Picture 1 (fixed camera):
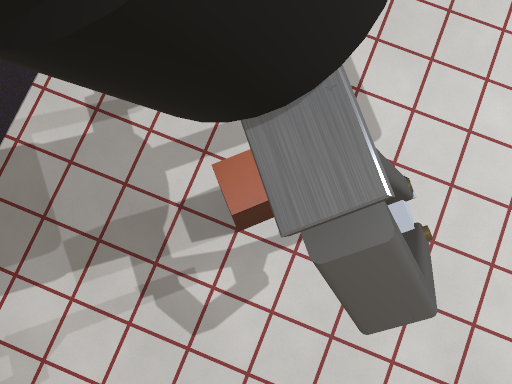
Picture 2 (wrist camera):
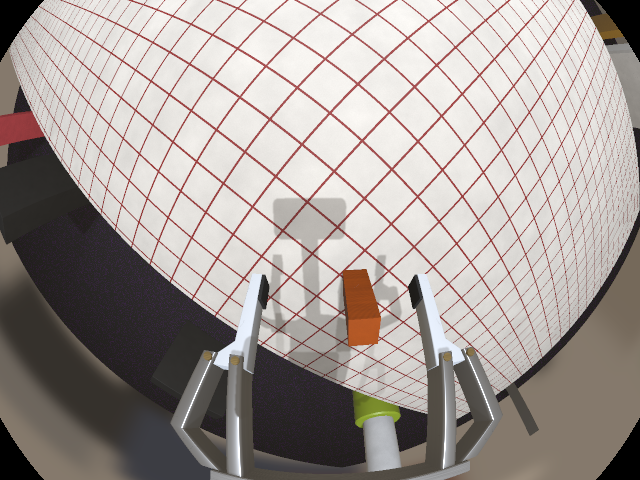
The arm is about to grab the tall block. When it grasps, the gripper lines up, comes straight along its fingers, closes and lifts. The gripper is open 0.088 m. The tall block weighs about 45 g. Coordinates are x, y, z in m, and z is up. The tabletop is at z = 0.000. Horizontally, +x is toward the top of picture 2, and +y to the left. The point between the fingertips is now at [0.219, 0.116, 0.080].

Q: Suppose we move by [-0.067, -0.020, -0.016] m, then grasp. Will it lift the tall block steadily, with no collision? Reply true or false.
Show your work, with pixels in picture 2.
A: Open fingertips: [306, 337] and [410, 334]
Their height above the table: 0.064 m
Way in: clear.
The fingers overlap it by 0.008 m from their tips.
Width at the pads: 0.023 m
Once gripped, the pads press on it head-on.
Weight: about 45 g
Center of mass: [358, 304]
The pads can hold that.
Answer: true

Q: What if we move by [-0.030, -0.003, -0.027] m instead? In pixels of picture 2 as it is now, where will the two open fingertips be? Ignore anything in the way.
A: [283, 294] and [396, 294]

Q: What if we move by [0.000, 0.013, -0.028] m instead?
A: [258, 258] and [381, 259]

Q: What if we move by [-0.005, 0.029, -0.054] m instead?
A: [249, 249] and [355, 250]

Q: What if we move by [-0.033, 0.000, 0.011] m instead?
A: [270, 331] and [404, 330]

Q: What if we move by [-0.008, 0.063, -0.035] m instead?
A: [205, 261] and [311, 264]

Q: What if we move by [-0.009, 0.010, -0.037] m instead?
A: [266, 263] and [380, 264]

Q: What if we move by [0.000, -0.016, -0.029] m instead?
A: [299, 258] and [418, 258]

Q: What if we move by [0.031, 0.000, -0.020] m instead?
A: [270, 220] and [408, 222]
